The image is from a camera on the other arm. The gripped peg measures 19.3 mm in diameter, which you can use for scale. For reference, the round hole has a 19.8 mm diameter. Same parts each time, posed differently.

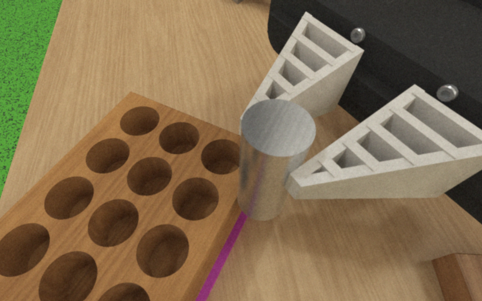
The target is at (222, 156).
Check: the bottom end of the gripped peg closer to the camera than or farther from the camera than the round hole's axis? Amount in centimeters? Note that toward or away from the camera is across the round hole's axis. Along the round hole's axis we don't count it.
closer, 2.2 cm
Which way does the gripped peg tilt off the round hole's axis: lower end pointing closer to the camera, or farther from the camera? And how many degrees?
0 degrees
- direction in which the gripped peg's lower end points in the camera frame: [-0.01, 0.53, 0.84]

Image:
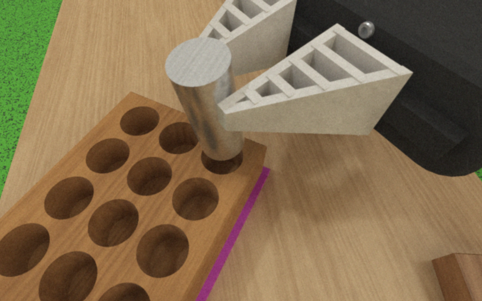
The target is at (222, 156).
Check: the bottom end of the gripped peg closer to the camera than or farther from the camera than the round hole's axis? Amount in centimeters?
farther, 0.2 cm
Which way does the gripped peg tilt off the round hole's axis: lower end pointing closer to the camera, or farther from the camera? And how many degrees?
farther, 6 degrees
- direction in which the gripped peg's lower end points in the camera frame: [0.12, 0.44, 0.89]

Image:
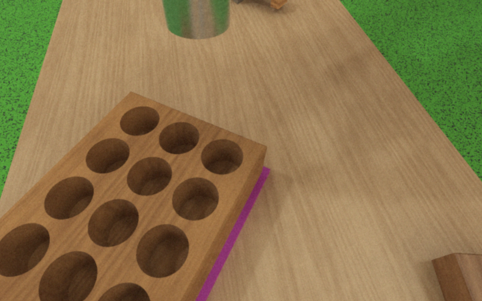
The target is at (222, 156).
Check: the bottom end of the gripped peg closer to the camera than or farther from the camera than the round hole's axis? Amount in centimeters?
farther, 1.1 cm
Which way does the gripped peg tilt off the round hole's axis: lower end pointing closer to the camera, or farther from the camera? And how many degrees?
closer, 3 degrees
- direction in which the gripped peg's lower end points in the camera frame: [-0.03, 0.57, 0.82]

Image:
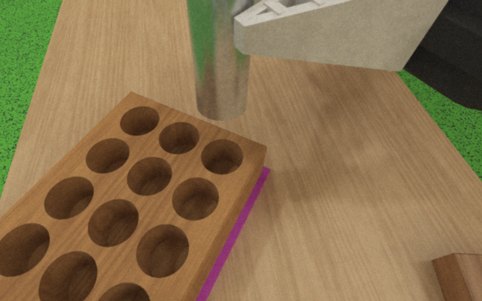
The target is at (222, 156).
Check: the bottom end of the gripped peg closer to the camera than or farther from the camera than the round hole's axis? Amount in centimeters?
farther, 0.5 cm
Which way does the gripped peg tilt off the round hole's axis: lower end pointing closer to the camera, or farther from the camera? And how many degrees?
closer, 8 degrees
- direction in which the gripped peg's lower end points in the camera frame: [-0.02, 0.65, 0.76]

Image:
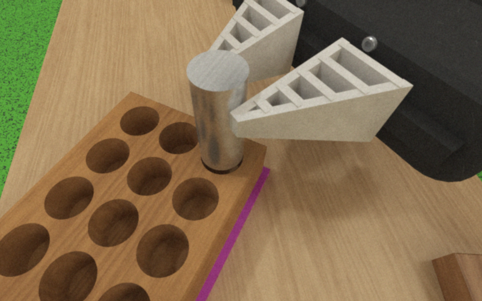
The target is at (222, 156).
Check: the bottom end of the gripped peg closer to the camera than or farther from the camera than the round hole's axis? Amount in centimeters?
0.0 cm
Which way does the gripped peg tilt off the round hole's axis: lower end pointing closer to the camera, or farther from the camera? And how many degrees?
0 degrees
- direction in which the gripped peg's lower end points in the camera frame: [-0.01, 0.53, 0.85]

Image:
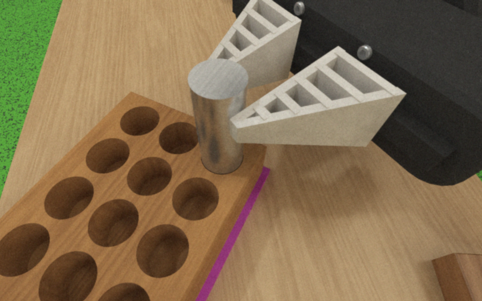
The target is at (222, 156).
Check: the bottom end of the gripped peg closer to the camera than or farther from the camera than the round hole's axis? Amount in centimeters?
0.0 cm
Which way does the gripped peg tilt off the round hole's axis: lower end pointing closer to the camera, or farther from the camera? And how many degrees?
0 degrees
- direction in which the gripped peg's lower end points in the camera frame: [-0.01, 0.53, 0.85]

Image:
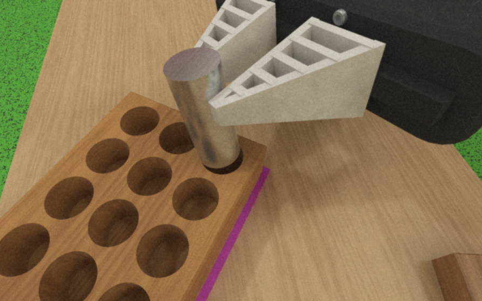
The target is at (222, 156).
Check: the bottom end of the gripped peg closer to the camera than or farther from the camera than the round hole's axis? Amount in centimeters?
farther, 0.1 cm
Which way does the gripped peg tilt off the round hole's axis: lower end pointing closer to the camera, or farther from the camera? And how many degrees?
closer, 6 degrees
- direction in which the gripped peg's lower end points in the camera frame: [0.16, 0.61, 0.78]

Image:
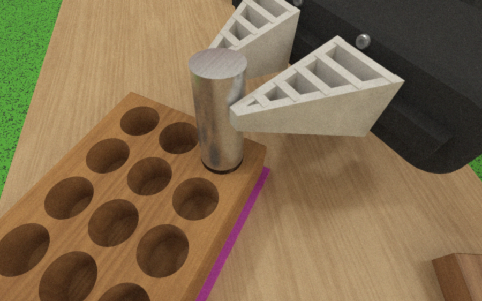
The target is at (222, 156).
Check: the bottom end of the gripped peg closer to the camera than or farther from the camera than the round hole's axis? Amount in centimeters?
0.0 cm
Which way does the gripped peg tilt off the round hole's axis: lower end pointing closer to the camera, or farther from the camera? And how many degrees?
closer, 7 degrees
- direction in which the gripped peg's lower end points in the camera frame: [0.00, 0.64, 0.77]
